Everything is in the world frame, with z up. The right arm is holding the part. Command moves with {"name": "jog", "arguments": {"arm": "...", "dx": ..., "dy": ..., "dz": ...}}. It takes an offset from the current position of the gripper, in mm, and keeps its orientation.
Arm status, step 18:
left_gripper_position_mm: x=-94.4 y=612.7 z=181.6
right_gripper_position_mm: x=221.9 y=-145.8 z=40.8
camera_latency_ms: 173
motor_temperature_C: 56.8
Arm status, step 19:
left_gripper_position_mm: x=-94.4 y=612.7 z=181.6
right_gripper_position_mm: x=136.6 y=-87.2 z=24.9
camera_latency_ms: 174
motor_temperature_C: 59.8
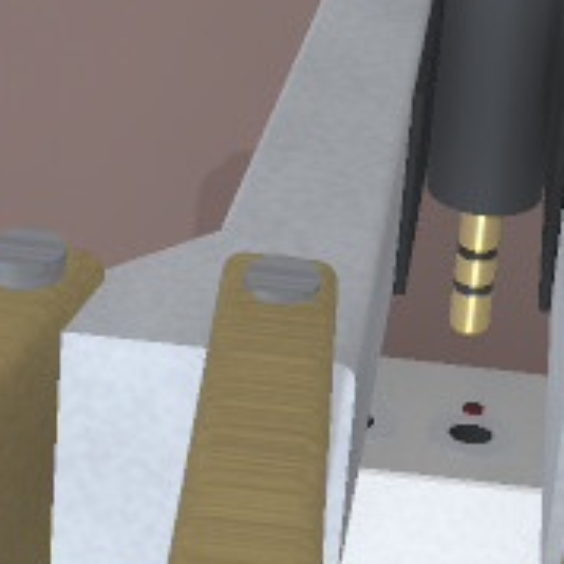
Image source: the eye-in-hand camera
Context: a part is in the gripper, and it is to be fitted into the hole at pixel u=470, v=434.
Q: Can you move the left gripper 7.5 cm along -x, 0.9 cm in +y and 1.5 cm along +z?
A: {"name": "jog", "arguments": {"arm": "left", "dx": -75.0, "dy": 9.0, "dz": 15.0}}
